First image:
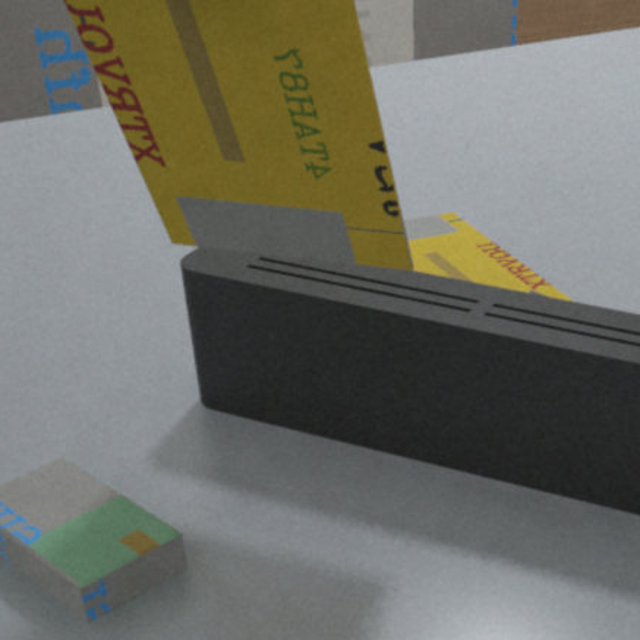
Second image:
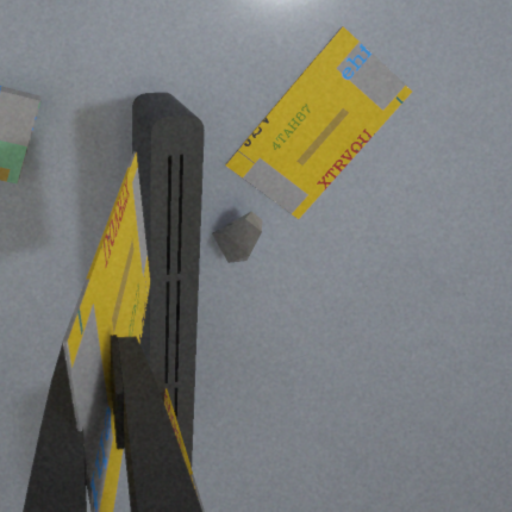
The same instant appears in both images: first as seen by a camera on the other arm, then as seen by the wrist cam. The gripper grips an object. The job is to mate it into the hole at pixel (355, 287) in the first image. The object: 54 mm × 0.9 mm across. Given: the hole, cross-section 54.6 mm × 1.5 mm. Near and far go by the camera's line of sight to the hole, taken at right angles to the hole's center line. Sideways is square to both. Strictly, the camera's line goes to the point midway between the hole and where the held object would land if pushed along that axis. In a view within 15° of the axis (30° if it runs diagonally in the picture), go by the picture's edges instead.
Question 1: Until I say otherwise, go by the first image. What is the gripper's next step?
Tilt the object's tail end 10° to the right and 17° further from the camera, pivoting on its tip. Roll it 6° clockwise, as seen from its tail end. Move the object 13.3 mm to the right and 8.1 mm further from the camera. Then slide it straight in.

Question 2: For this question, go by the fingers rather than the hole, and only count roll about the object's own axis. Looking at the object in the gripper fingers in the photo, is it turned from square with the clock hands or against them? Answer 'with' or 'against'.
against

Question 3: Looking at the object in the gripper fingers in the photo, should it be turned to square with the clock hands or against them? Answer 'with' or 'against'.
with

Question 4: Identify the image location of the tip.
[290, 256]

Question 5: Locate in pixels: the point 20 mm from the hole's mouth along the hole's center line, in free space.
[351, 198]

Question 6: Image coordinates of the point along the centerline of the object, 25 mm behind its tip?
[255, 154]

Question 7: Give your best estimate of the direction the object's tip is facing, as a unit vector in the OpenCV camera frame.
[0.11, 0.57, 0.81]

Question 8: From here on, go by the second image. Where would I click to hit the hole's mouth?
[169, 217]

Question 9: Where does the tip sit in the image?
[142, 219]

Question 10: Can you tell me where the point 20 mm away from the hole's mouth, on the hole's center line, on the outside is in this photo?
[184, 246]

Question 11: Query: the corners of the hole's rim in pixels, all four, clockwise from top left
[168, 157], [171, 157], [169, 273], [166, 273]

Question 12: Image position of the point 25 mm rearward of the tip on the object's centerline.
[132, 260]

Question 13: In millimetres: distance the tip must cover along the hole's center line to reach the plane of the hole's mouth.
11.2 mm

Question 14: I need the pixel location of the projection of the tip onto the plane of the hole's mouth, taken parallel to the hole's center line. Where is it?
[135, 204]

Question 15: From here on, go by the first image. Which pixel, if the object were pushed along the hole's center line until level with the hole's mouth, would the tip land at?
[294, 306]

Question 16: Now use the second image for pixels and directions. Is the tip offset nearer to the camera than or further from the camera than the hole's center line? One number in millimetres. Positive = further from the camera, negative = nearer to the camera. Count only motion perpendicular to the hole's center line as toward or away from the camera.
-12.2

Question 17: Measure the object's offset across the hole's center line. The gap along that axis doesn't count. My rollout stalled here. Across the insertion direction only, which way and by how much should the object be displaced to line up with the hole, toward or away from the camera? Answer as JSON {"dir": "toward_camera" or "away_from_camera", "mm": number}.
{"dir": "away_from_camera", "mm": 12.2}
